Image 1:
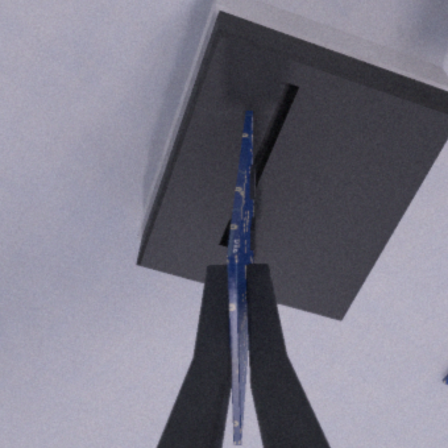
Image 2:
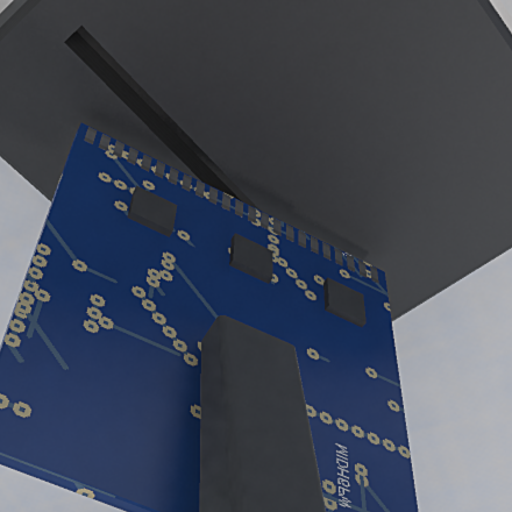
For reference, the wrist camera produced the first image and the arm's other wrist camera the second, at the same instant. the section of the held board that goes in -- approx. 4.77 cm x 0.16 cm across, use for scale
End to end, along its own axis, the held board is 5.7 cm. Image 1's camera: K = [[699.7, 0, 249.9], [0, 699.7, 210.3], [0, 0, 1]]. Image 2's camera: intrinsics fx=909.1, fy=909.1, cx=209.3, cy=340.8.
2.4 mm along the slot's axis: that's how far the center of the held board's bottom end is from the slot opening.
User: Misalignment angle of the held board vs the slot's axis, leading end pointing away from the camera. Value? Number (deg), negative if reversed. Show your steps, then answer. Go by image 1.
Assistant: If it were straight, the held board would be seen about 33° from end-on
It's seen about 32° from end-on
Its back end leans 33 - 32 = 1° nearer to the camera, so its leading end points further from the camera
So: +1

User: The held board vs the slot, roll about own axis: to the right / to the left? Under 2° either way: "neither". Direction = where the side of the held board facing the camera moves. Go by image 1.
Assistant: left

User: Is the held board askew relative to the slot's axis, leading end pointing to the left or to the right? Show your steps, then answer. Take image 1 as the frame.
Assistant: Leading end at (250, 197)
50 mm back along its center line: (237, 335)
If it were straight, that would be at (251, 338)
The difference has a component of 14.3 px to the left
At about 5.23 px/mm, that's 14.3 / 5.23 = 2.7 mm
Its back end leans asin(2.7 / 50) = 3° that way, so its leading end points to the right
So: right

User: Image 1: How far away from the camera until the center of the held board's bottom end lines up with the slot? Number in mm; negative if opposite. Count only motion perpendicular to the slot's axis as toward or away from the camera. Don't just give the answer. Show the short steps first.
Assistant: Image 1: leading end at (250, 197), slot at (256, 171)
Image 2: leading end at (237, 204), slot at (203, 168)
Let g be the gap along the axis, d the offset away from image 1's camera, and s the offset to the right in image 1
s ≈ -1.6 mm
In image 1 it looks 6.5 mm out along the axis: 0.51 g + 0.86 d + 0.01 s = 6.5
In image 2 it looks 5.0 mm across the axis (right is positive): 0.91 d + 0.41 s = 5.0
Solving: g = 2.3 mm, d = 6.2 mm
So: -6.2
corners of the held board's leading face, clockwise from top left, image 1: (245, 112), (252, 112), (254, 271), (248, 271)
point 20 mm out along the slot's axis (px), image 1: (257, 216)
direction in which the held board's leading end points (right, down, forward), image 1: [0.05, -0.54, 0.84]
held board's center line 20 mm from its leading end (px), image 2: (231, 293)
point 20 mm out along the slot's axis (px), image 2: (199, 247)
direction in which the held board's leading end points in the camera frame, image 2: [0.06, -0.66, 0.75]
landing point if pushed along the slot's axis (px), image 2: (237, 195)
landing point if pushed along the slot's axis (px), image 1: (250, 192)
